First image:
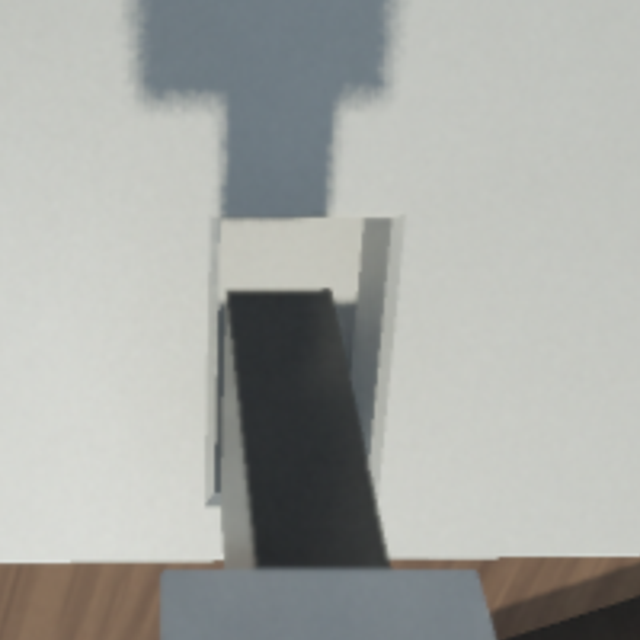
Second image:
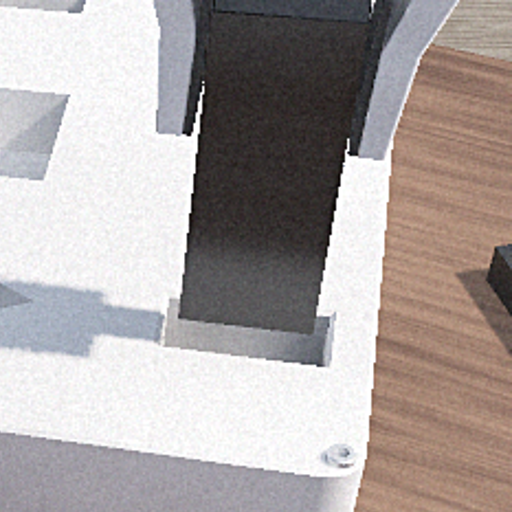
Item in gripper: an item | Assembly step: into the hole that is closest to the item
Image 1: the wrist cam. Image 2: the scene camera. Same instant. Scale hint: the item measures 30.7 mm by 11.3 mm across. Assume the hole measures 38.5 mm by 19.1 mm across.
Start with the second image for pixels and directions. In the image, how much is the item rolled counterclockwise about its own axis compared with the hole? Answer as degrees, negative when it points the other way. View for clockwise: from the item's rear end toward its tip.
0.0

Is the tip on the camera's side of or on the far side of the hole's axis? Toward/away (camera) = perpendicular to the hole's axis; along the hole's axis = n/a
Camera's side

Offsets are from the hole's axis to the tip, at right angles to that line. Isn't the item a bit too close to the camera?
Yes
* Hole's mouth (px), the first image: (299, 368)
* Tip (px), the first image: (272, 404)
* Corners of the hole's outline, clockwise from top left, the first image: (221, 224), (393, 222), (368, 496), (214, 498)
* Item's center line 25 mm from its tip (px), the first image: (292, 548)
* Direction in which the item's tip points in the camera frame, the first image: [-0.02, -0.54, 0.84]
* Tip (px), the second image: (247, 312)
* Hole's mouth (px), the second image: (245, 327)
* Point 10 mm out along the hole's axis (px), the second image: (250, 294)
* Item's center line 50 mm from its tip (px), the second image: (273, 129)
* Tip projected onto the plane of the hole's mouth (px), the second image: (243, 337)
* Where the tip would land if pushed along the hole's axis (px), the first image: (267, 368)
